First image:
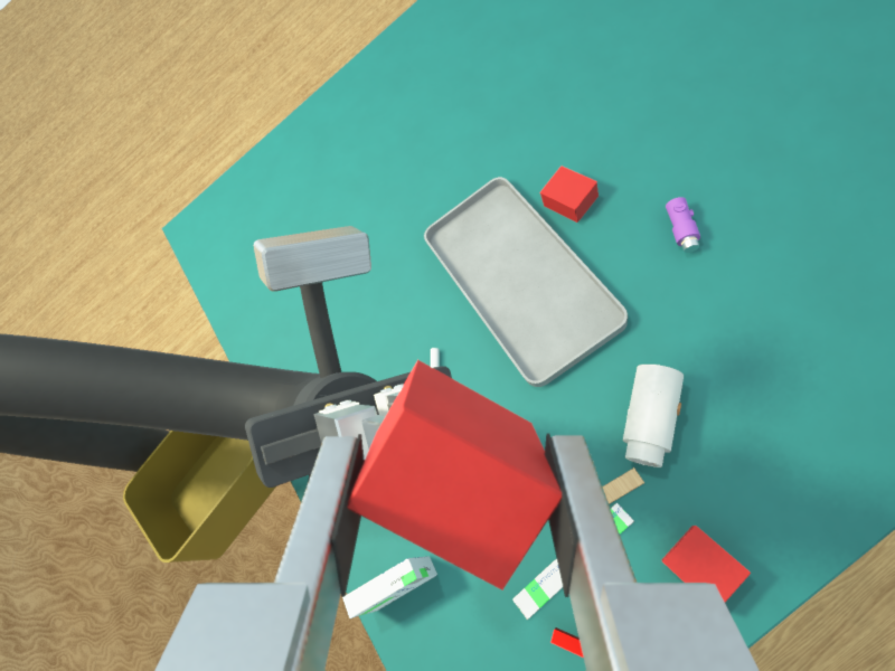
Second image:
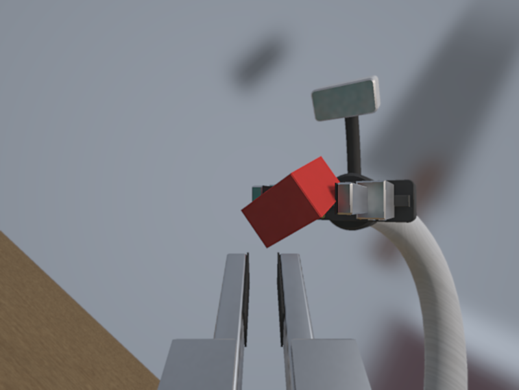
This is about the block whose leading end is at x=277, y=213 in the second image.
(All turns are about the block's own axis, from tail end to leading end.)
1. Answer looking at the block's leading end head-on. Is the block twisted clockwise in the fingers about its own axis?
No

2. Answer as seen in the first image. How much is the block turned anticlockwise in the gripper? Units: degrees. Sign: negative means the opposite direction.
-30

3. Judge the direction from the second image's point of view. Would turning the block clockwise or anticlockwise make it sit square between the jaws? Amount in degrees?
Clockwise, 30 degrees

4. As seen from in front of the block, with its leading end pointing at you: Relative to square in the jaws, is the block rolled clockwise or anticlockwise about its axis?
Anticlockwise
